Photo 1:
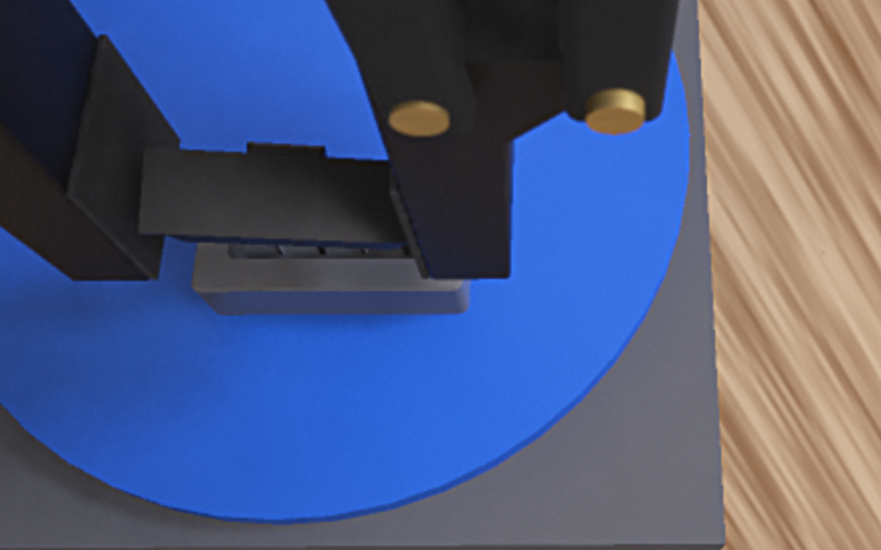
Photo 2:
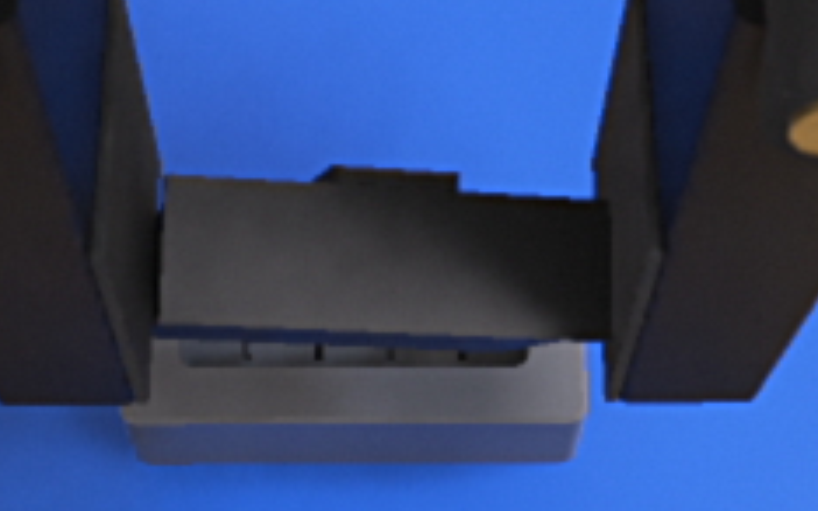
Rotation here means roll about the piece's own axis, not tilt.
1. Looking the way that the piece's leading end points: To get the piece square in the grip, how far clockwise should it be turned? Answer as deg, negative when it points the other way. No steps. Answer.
-2.0
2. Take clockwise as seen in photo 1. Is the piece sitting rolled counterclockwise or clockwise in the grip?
Clockwise
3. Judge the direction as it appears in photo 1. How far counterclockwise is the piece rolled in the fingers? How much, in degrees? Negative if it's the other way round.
-2.0
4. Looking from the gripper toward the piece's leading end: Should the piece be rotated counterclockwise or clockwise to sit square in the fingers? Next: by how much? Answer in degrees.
2.0° counterclockwise
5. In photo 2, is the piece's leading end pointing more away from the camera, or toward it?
Away
